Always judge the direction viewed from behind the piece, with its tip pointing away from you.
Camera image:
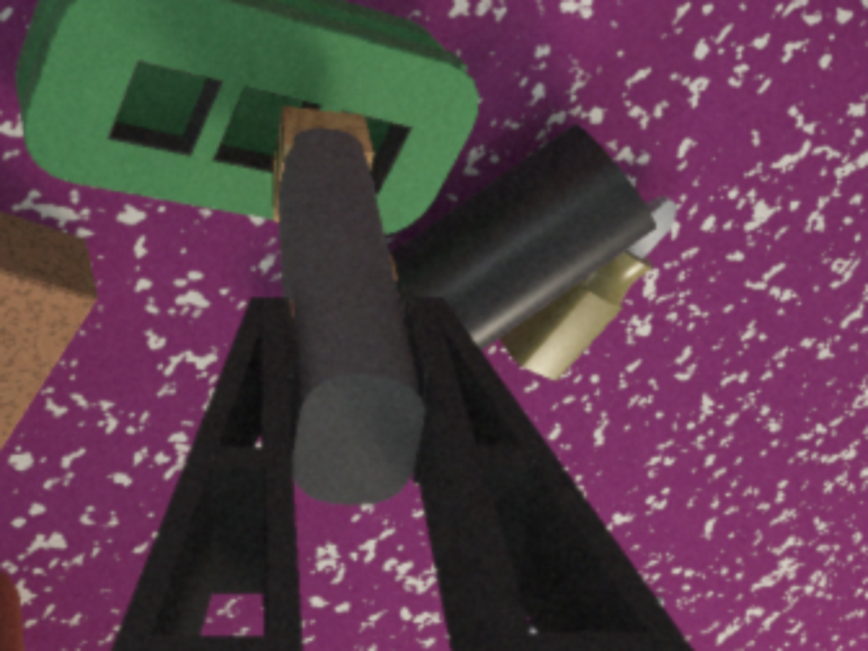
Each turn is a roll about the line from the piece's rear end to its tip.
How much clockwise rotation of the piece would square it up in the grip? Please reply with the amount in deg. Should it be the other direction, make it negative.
-6
